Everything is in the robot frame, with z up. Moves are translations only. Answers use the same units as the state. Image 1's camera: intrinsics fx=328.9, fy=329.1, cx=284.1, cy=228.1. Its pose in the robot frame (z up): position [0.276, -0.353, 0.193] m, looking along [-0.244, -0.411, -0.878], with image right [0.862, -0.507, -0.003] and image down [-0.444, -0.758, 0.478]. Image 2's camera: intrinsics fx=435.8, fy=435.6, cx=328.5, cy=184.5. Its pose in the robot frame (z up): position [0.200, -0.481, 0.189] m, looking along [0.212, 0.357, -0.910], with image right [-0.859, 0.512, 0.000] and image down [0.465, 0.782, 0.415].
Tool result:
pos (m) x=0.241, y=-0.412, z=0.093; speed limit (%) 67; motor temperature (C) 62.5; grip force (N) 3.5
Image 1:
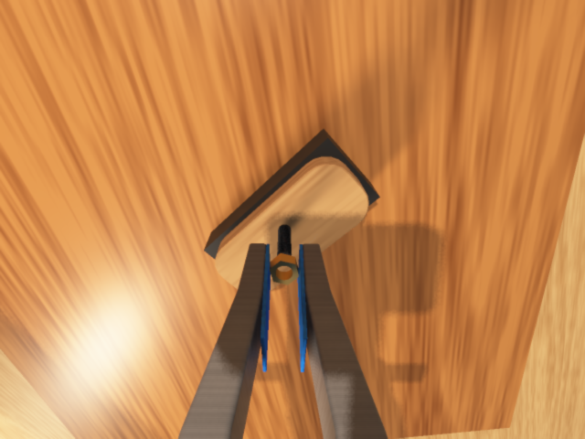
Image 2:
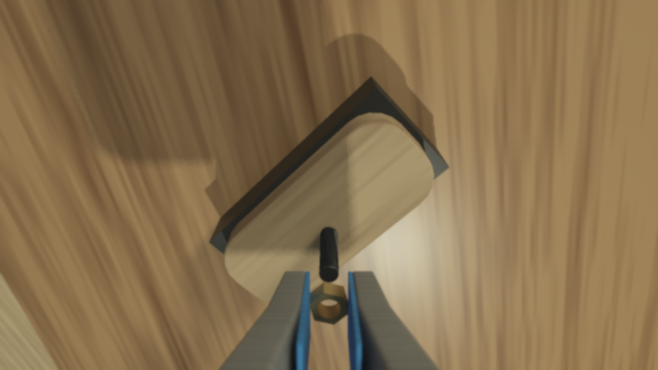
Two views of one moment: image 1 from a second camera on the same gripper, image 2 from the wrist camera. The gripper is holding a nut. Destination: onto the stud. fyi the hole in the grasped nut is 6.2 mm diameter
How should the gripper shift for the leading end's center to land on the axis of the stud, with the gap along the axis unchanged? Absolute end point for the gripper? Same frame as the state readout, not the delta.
x=0.240, y=-0.414, z=0.093
